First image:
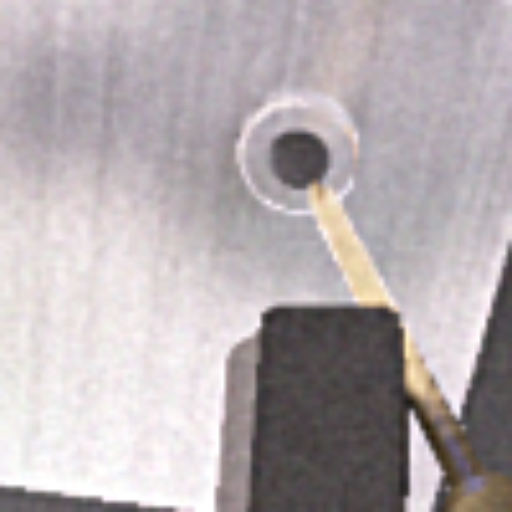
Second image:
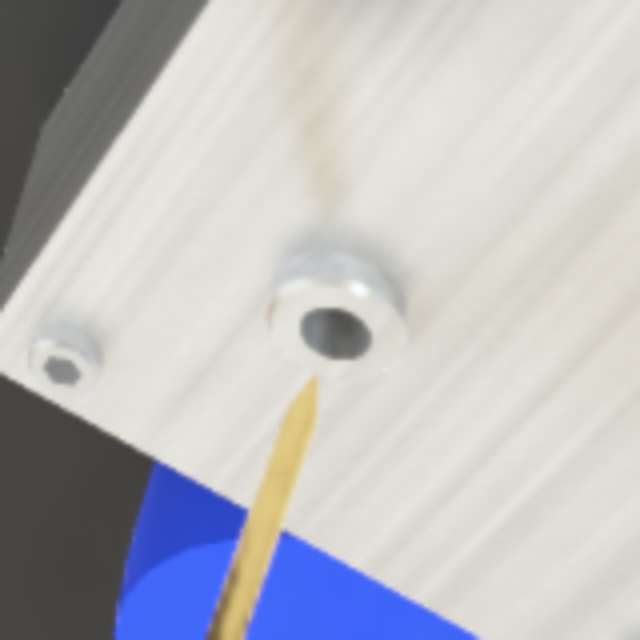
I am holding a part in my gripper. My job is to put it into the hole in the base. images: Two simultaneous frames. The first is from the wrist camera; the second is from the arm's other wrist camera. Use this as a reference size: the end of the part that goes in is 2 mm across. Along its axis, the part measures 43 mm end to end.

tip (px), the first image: (313, 183)
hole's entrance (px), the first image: (299, 159)
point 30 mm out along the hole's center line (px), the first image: (295, 364)
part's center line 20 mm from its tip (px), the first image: (378, 307)
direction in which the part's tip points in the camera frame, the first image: [-0.29, -0.58, 0.76]
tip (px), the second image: (315, 376)
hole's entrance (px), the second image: (335, 334)
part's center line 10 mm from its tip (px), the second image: (267, 512)
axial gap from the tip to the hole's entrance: 3.8 mm
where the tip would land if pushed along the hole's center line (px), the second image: (320, 325)
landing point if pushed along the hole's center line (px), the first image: (313, 163)
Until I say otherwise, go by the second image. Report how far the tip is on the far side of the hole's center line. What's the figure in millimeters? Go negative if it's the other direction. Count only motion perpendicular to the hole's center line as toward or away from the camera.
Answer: -0.5
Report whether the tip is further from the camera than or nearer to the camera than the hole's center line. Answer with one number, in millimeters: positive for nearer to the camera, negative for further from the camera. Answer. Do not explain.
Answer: 0.5
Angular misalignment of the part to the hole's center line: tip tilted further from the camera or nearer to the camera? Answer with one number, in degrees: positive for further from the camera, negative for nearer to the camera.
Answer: 1
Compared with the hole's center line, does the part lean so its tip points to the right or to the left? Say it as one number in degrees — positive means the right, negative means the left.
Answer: 11
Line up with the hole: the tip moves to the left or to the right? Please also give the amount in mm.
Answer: 1.0 mm right
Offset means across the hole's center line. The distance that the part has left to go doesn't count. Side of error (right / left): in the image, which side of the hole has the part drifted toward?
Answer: Left
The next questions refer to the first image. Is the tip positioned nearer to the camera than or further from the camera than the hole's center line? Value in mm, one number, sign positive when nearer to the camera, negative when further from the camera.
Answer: -0.2
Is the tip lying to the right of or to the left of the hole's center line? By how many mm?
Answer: 1.1 mm right
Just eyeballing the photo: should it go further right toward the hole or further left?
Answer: It should go further left.
